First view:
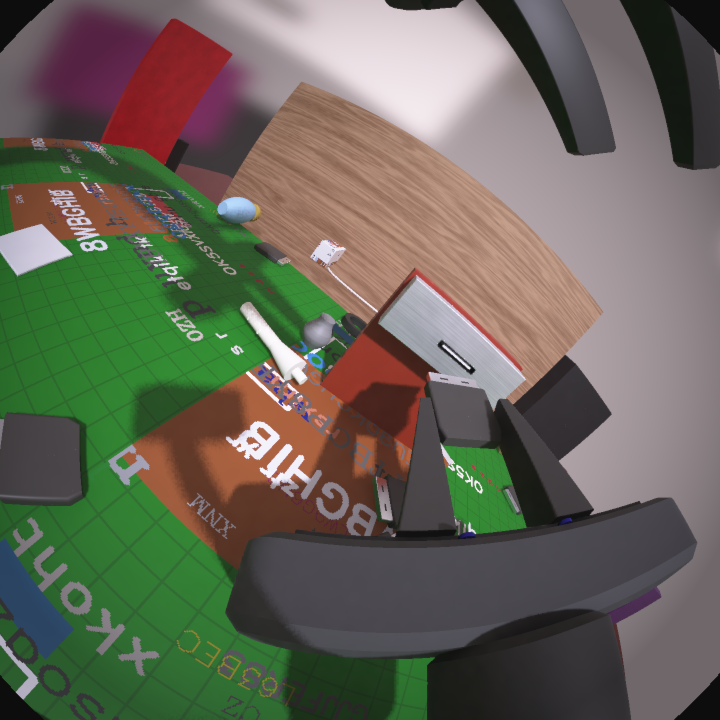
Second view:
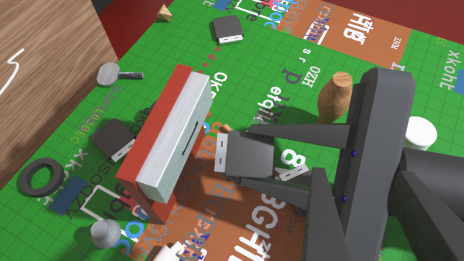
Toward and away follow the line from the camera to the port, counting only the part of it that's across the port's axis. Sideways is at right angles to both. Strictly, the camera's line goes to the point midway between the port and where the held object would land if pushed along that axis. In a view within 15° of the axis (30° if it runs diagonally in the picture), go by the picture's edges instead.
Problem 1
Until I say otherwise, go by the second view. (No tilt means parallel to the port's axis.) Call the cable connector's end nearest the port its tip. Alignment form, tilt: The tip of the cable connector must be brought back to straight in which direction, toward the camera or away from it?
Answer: The tip must be brought back 11.6° away from the camera.
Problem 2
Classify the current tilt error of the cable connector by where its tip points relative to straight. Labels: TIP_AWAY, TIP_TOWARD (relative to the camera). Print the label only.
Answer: TIP_TOWARD
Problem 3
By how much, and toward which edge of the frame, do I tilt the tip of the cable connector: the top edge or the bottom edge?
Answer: 12.1° toward the top edge
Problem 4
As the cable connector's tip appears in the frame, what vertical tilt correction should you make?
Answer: Tip tilted up
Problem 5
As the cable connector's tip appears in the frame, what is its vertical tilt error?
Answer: Tip tilted down
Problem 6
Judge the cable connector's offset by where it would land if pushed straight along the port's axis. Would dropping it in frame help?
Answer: No
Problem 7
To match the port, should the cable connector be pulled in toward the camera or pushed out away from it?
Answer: Pulled in
